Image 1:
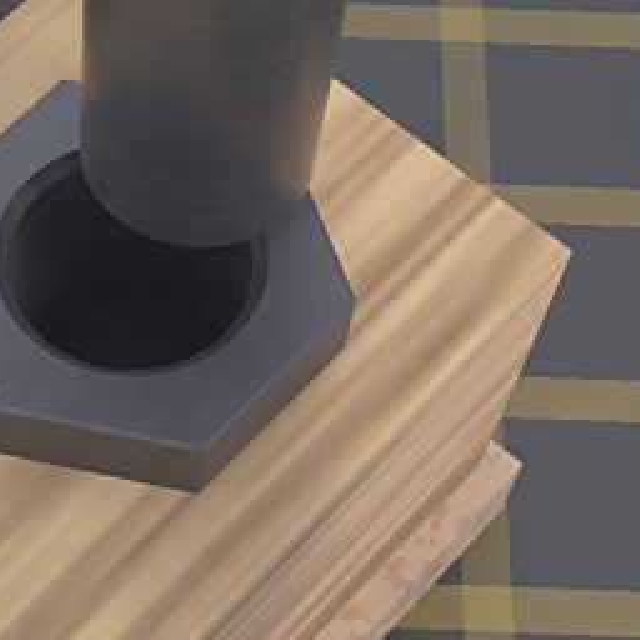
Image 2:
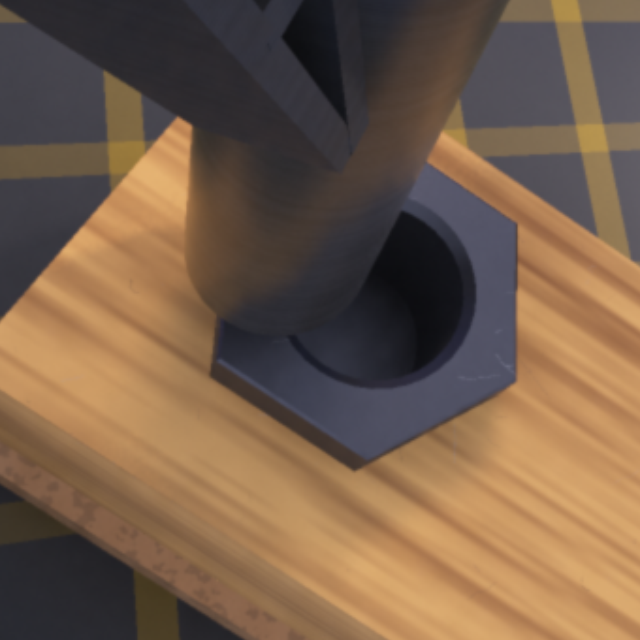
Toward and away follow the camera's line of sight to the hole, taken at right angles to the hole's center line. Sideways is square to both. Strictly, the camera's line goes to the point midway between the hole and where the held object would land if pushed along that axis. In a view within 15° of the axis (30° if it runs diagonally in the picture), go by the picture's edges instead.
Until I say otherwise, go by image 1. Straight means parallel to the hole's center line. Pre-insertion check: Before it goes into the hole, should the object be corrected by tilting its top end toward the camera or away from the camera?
Its top end should be tilted 2.3° toward the camera.
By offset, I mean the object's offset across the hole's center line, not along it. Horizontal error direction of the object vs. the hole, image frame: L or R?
R
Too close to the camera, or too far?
Too far.
